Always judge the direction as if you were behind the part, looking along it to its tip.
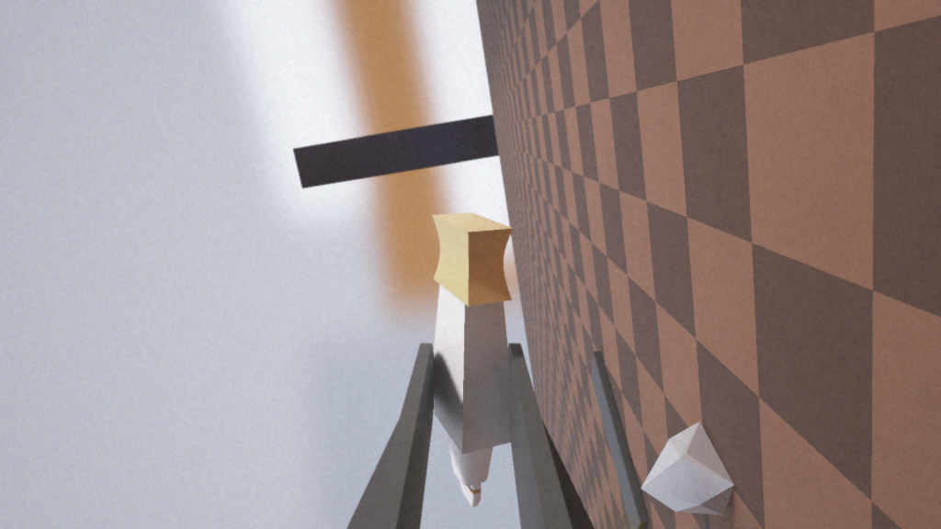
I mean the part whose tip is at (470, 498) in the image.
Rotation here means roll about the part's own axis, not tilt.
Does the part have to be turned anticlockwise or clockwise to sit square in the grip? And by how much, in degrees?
Clockwise, 23°
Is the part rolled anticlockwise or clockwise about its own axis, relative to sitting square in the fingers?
Anticlockwise
